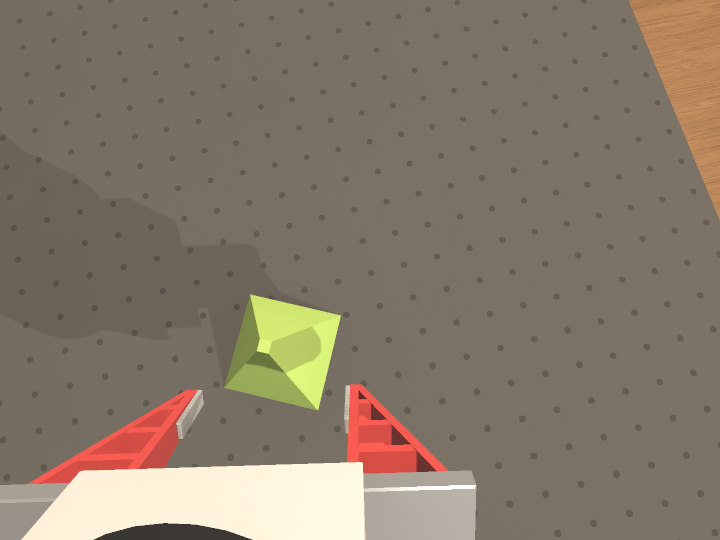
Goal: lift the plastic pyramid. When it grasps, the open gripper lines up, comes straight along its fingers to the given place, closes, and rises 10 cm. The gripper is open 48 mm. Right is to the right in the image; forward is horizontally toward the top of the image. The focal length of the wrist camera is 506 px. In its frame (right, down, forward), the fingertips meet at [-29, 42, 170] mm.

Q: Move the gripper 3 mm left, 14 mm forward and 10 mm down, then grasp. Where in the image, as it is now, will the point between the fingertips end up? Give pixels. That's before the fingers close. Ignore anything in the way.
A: [271, 354]

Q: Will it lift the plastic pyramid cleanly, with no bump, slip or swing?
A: Yes

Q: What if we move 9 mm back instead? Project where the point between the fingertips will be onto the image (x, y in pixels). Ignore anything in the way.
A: [273, 423]
